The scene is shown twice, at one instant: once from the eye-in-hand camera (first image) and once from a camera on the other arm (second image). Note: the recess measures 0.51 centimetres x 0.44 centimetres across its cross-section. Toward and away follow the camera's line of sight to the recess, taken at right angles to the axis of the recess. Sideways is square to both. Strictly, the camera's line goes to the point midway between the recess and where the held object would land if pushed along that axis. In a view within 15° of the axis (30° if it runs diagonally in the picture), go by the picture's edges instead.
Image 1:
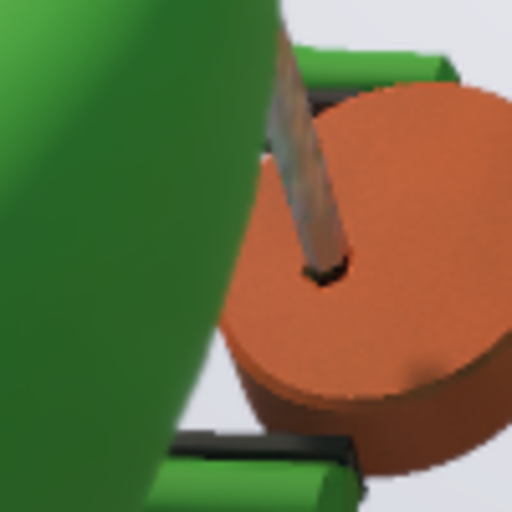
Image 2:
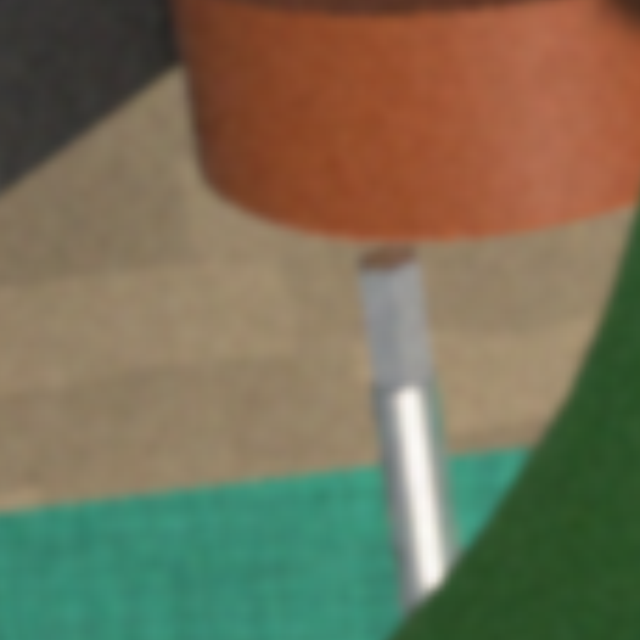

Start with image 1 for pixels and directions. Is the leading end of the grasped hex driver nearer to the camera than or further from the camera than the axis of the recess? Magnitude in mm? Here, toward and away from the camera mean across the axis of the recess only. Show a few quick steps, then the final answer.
Image 1: tip at [327, 254], recess at [328, 264]
Image 2: tip at [387, 256], recess at [415, 152]
Let g be the gap along the axis, d the offset away from image 1's camera, and s the offset to the right in image 1
s ≈ 0.2 mm
In image 1 it looks 1.0 mm out along the axis: 0.54 g + 0.84 d = 1.0
In image 2 it looks 7.1 mm out along the axis: 0.91 g + 0.34 d - 0.22 s = 7.1
Solving: g = 9.7 mm, d = -5.1 mm
=> nearer, 5.1 mm
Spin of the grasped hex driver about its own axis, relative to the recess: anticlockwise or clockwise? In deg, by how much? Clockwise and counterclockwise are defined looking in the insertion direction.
Can't tell exactly from this view: somewhere between 25 deg clockwise and 5 deg anticlockwise. I'd look again from closer, or from another side.
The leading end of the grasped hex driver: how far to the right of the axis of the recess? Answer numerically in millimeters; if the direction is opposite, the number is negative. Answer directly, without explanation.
0.2
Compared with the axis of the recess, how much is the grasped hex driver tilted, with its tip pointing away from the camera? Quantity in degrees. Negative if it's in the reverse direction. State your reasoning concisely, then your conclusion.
Tip at [327, 254]
20 mm back along its center line: [295, 147]
If it were straight, that would be at [295, 147]
The difference has a component of 0.3 px nearer to the camera
At about 8.13 px/mm, that's 0.3 / 8.13 = 0.0 mm
Its tail end leans asin(0.0 / 20) = 0° that way
=> 0
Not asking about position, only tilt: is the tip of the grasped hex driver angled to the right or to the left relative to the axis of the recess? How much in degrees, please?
0 deg
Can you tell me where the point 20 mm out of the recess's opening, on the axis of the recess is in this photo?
[298, 162]
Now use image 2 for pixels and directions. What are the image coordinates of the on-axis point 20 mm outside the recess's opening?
[446, 401]
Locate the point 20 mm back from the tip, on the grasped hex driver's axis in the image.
[418, 492]
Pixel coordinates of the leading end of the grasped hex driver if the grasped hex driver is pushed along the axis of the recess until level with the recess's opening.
[371, 134]
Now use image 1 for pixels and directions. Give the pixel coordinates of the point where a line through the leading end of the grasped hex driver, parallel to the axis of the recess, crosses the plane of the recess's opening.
[341, 302]
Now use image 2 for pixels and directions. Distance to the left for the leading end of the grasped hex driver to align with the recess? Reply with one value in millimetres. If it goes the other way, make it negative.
-2.6
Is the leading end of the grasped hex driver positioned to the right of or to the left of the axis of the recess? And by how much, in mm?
left, 2.6 mm
